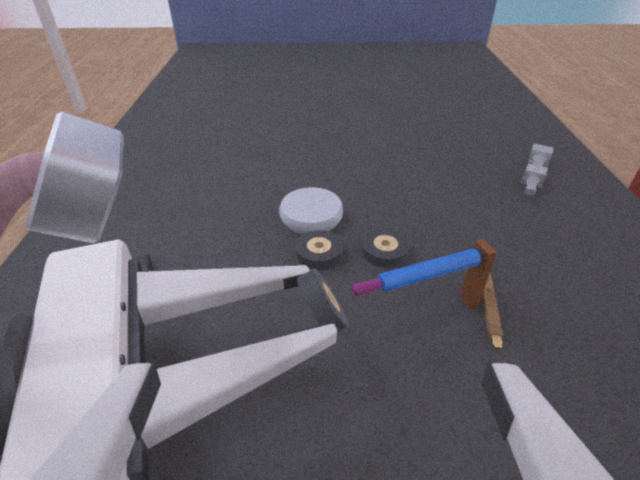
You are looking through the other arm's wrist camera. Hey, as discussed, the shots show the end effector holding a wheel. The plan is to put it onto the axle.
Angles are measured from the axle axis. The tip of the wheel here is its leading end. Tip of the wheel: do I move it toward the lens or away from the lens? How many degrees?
Away from the lens, 23°
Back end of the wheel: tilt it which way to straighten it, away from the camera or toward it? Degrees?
Toward the camera, 23°
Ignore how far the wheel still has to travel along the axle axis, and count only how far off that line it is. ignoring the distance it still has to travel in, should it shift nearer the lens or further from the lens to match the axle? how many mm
further from the lens, 14 mm
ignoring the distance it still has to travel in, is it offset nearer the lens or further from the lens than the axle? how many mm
nearer the lens, 14 mm
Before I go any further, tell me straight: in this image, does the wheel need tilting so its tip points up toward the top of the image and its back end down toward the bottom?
No
